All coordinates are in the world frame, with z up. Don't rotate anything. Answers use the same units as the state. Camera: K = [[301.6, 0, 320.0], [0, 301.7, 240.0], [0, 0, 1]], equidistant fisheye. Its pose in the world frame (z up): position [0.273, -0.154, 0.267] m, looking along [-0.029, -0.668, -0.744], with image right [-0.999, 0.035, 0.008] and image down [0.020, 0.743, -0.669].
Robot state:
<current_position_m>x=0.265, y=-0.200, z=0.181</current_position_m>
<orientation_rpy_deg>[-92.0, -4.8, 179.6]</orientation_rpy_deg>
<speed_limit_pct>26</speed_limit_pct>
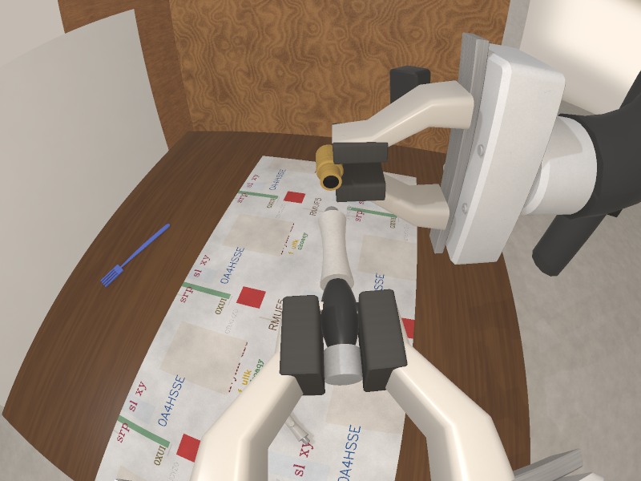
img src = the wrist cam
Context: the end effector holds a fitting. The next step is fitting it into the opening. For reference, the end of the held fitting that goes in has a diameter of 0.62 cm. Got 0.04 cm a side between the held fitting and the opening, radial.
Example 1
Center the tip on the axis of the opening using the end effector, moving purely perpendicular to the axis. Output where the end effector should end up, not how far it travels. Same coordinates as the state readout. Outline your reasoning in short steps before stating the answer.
Now at x=0.265, y=-0.200, z=0.181
Move by x=0.000, y=0.000, z=0.009
x: 0.265 + 0.000 = 0.265
y: -0.200 + 0.000 = -0.200
z: 0.181 + 0.009 = 0.190
Answer: x=0.265, y=-0.200, z=0.190
